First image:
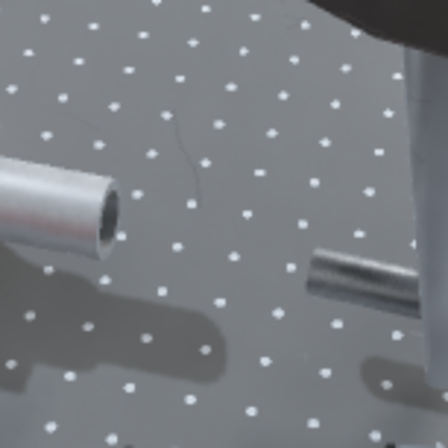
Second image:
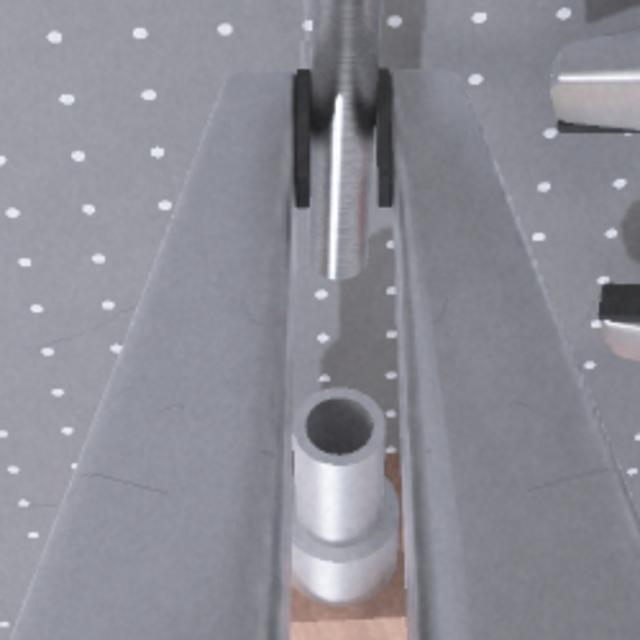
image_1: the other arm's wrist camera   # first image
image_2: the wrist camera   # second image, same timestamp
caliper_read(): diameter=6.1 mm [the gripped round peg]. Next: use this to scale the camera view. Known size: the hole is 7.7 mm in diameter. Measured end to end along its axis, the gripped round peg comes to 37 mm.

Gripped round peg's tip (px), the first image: (311, 270)
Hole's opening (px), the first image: (109, 220)
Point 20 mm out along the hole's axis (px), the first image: (259, 249)
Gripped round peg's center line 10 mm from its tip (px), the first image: (387, 287)
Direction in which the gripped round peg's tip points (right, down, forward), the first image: [-0.96, -0.24, 0.12]
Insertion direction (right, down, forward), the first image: [-0.97, -0.21, 0.11]
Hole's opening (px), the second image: (339, 425)
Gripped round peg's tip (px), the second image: (338, 257)
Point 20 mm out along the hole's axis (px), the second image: (339, 315)
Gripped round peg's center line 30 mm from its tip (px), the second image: (346, 33)
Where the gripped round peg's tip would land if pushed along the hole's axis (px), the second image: (338, 410)
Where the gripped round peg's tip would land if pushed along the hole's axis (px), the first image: (111, 231)
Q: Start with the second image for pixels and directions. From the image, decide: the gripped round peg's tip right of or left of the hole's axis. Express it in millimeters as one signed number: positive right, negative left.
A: -0.1
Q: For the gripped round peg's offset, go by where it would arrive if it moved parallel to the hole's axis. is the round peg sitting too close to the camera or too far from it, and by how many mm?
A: too far from the camera, 2.1 mm
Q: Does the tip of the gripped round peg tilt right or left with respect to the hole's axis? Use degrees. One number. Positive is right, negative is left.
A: -1
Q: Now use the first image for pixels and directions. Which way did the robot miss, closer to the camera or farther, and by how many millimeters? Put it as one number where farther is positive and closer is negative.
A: +1.6 mm
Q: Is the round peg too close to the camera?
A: No.
